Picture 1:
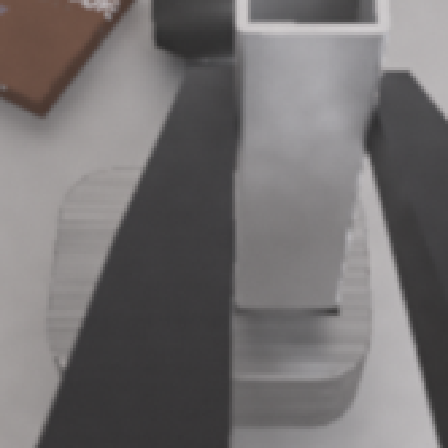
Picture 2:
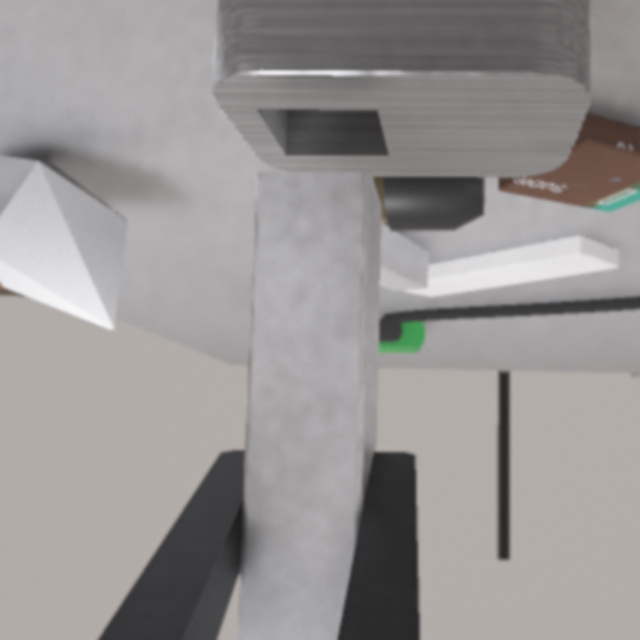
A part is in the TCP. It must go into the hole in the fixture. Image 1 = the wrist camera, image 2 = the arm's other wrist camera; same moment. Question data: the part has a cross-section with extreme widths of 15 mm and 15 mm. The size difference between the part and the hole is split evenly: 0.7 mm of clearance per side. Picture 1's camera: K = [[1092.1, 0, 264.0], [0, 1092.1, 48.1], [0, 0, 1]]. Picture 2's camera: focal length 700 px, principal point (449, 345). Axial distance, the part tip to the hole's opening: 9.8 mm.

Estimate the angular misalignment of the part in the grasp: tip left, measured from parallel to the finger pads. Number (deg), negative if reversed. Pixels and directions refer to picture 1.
0
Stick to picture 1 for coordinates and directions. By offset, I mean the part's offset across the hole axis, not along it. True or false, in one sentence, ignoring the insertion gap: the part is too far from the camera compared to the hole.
False, it is not too far from the camera.
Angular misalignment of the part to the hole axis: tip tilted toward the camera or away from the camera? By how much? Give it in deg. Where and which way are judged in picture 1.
0°
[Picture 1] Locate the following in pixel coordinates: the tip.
(286, 260)
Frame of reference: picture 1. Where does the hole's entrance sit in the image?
(285, 265)
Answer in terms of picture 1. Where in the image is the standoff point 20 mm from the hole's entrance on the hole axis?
(290, 204)
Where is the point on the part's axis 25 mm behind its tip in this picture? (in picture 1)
(293, 174)
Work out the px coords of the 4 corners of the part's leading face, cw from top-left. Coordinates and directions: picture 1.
(236, 214), (334, 215), (339, 307), (235, 307)
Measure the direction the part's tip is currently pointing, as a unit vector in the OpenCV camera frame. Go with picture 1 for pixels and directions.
[-0.02, 0.60, 0.80]
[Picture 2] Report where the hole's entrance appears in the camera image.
(328, 134)
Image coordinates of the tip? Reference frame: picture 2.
(323, 191)
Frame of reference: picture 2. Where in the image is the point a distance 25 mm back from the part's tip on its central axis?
(317, 369)
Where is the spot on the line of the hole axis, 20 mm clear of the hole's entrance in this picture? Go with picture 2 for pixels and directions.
(323, 268)
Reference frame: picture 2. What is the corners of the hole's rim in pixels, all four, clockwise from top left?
(256, 108), (377, 109), (389, 156), (285, 155)
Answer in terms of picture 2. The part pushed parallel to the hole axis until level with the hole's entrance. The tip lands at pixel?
(325, 123)
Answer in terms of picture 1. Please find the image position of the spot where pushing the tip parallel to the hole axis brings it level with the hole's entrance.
(283, 288)
